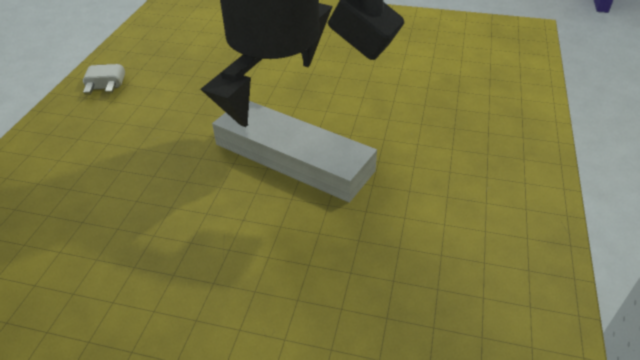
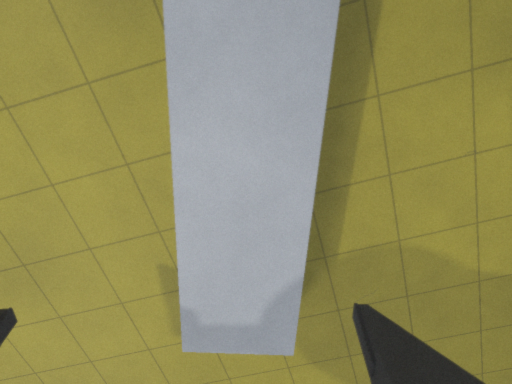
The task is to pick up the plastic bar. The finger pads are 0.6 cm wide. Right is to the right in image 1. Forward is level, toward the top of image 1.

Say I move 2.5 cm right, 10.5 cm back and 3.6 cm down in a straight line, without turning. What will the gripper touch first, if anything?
The plastic bar
